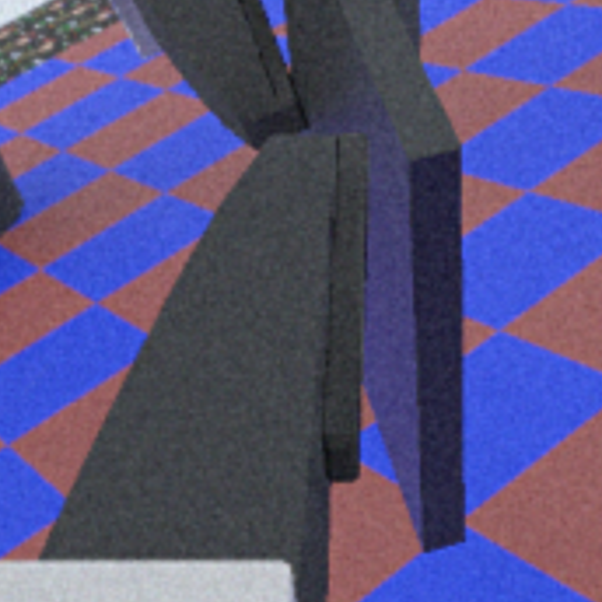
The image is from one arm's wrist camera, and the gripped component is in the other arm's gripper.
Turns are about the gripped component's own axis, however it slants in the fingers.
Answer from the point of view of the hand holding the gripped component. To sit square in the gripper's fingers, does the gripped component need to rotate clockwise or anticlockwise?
clockwise

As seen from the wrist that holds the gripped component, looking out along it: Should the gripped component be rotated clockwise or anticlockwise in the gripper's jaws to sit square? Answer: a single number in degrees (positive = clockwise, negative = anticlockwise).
14

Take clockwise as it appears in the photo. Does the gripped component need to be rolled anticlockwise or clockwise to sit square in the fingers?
anticlockwise
